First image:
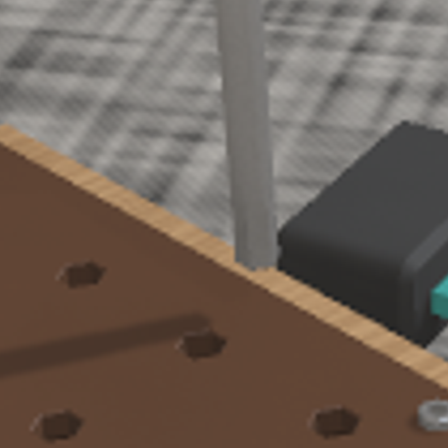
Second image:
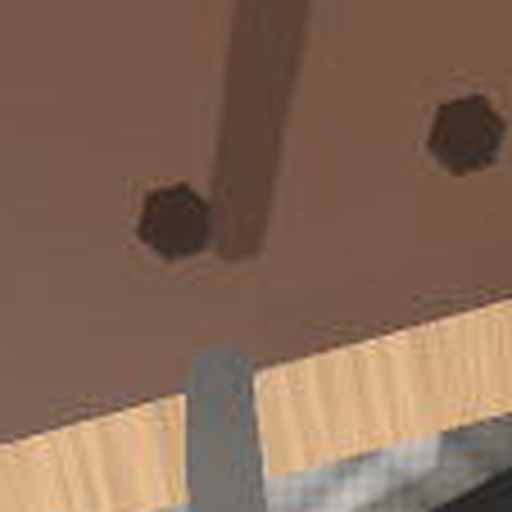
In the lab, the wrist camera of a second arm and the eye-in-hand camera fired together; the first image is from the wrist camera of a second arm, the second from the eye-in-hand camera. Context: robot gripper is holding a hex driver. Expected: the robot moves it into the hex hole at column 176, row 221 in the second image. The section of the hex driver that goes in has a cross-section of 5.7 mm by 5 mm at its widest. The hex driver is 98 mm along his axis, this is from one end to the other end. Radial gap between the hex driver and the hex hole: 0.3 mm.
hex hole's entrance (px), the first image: x=201, y=344
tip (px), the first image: x=257, y=260
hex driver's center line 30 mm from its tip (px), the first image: x=242, y=52
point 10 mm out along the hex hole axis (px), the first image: x=196, y=278
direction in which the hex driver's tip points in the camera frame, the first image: [0.06, 0.84, 0.54]
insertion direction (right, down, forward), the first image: [0.05, 0.83, 0.55]
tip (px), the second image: x=218, y=373
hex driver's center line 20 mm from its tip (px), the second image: x=225, y=478
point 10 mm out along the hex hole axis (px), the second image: x=175, y=263
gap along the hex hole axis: 7 mm
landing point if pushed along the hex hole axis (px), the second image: x=217, y=339
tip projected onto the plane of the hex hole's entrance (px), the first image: x=260, y=309

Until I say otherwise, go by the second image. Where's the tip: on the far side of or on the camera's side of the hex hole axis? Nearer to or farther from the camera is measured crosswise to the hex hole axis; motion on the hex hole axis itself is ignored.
far side

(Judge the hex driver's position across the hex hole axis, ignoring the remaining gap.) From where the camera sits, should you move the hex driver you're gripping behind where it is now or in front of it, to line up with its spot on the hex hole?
In front

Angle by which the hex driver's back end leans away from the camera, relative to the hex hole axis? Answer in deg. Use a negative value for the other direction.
0

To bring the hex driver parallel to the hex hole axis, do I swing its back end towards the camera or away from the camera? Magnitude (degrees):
0 degrees

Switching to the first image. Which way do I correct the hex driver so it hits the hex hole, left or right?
left

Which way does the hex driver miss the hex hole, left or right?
right
